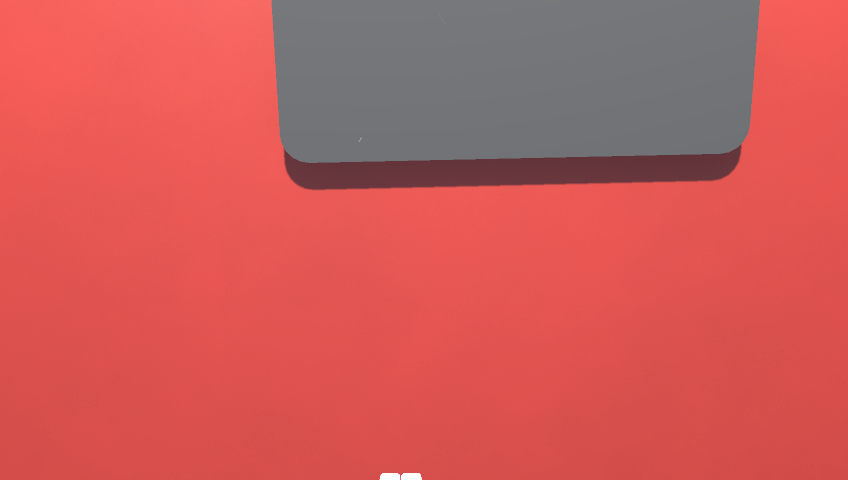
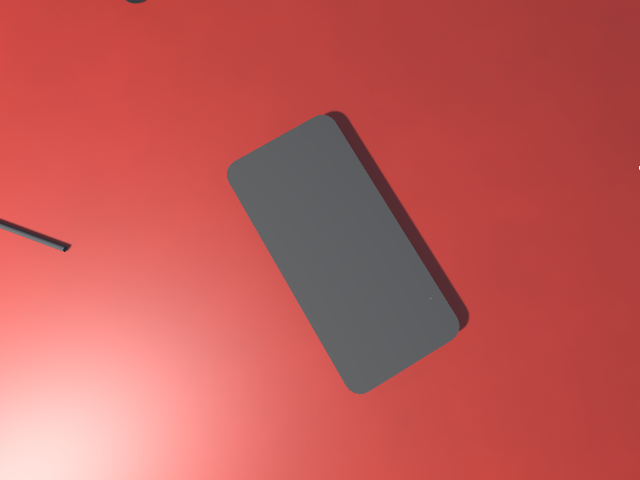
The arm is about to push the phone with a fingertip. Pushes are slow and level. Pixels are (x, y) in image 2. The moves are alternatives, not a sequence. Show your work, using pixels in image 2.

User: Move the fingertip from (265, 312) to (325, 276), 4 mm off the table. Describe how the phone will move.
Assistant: Center of mass: (339, 248)
Looking along the push, its line passes 10 mm right of the center of mass.
Pushing on the right turns it counterclockwise.
Answer: It slides, and turns counterclockwise by about 10° (seen from above).

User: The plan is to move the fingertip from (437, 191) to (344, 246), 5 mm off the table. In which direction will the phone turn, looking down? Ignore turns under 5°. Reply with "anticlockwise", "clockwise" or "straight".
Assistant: Center of mass: (339, 248)
The line of the push goes through the center of mass.
That leaves almost no lever to turn it.
Answer: straight

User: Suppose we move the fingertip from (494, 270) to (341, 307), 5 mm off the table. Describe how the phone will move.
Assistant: Center of mass: (339, 248)
Looking along the push, its line passes 33 mm left of the center of mass.
Pushing on the left turns it clockwise.
Answer: It slides, and turns clockwise by about 35° (seen from above).

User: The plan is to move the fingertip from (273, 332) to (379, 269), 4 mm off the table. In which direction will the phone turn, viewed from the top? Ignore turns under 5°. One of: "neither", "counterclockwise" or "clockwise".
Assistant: Center of mass: (339, 248)
Looking along the push, its line passes 22 mm right of the center of mass.
Pushing on the right turns it counterclockwise.
Answer: counterclockwise

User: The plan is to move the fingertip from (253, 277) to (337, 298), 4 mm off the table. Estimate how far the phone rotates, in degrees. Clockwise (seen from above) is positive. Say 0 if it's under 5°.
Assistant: Center of mass: (339, 248)
Looking along the push, its line passes 28 mm right of the center of mass.
Pushing on the right turns it counterclockwise.
Answer: -20
